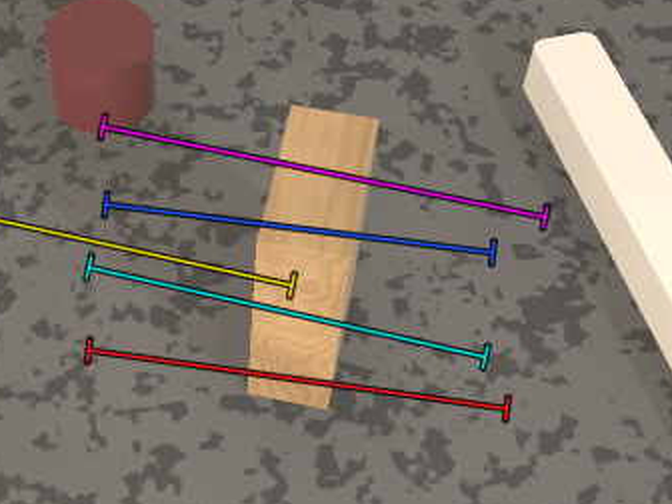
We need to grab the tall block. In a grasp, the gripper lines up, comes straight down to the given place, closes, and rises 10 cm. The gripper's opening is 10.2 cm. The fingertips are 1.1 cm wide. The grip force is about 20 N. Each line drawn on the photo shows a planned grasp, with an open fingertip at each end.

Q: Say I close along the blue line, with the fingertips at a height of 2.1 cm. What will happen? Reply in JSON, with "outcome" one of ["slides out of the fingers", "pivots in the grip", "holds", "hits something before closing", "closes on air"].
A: {"outcome": "holds"}
